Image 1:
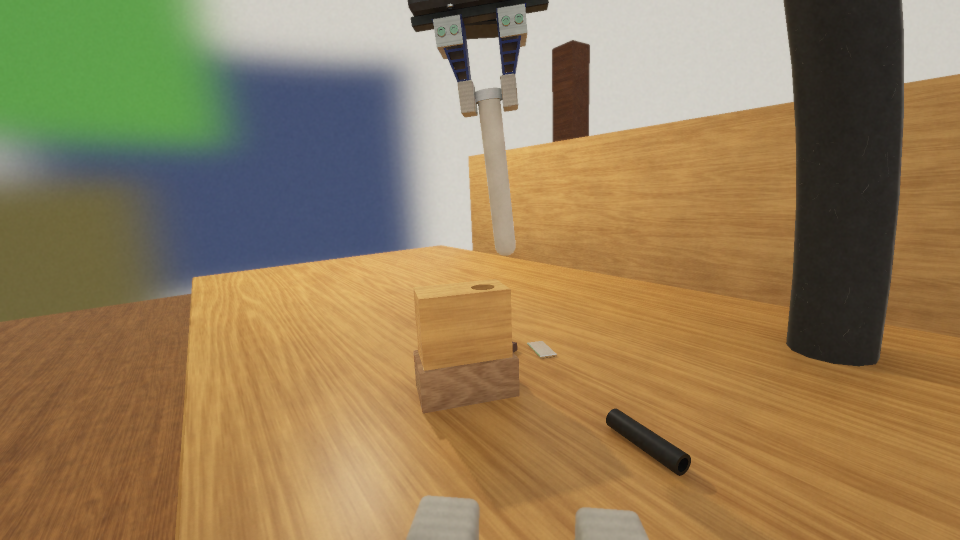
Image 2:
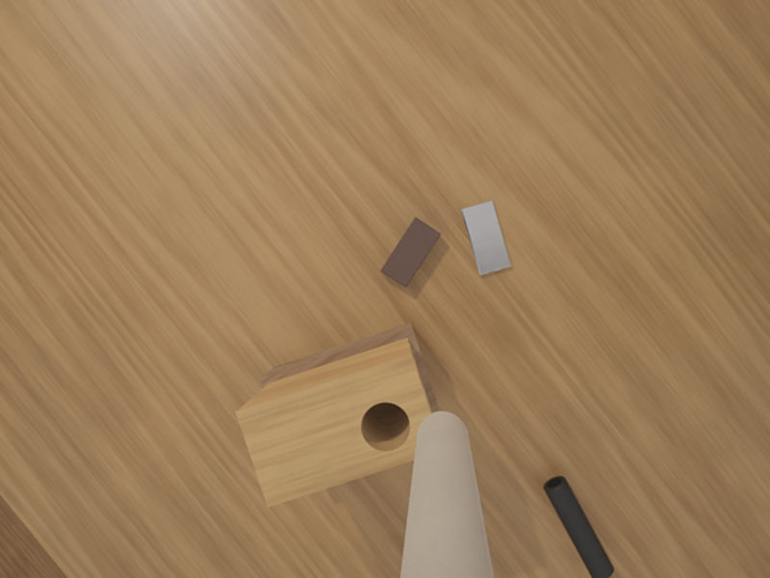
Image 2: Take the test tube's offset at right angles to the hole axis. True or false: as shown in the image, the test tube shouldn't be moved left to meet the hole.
False

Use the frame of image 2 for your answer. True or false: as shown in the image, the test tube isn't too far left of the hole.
True

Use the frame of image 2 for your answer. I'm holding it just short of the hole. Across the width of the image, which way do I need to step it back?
To the left.

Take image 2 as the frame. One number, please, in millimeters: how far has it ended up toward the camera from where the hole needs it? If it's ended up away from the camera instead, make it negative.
+3 mm

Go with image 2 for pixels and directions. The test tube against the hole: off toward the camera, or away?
toward the camera

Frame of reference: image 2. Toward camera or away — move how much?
3 mm away from the camera.

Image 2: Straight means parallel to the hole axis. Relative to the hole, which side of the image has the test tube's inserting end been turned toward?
Right

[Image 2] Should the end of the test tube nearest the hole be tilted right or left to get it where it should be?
left

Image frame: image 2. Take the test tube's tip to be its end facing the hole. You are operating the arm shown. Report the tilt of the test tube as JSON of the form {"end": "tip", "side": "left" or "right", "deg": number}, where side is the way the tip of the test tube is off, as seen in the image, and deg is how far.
{"end": "tip", "side": "right", "deg": 4.8}
